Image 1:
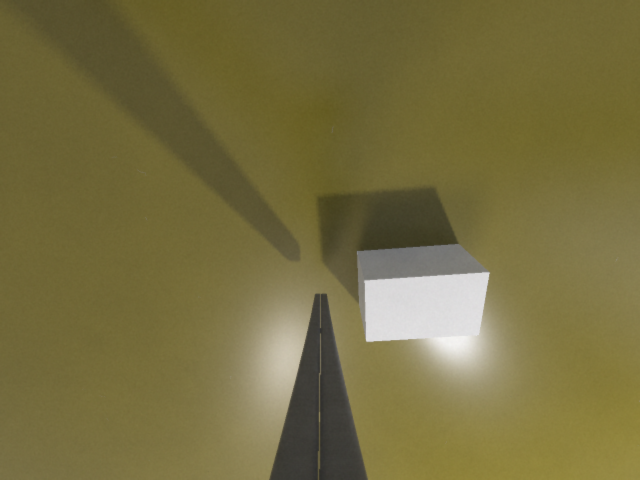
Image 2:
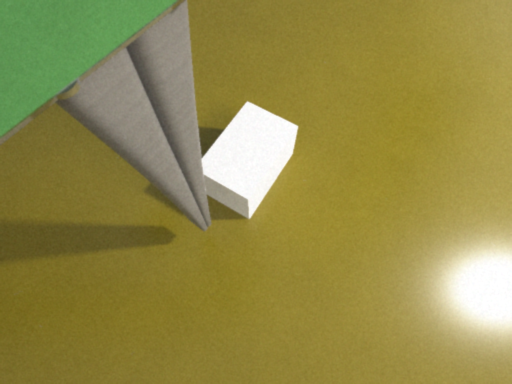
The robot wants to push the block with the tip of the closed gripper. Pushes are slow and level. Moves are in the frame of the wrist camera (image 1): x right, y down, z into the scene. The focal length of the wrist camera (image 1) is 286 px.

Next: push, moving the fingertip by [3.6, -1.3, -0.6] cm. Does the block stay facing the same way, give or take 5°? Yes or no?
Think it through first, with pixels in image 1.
The push goes from [320, 300] to [393, 275].
In image 1, it goes mostly right.
The center of mass is at [414, 290]. Projected to the push's height, it's at [416, 294].
The push's line passes above the center of mass.
Pushing right, above the center of mass, turns it clockwise.
Answer: No
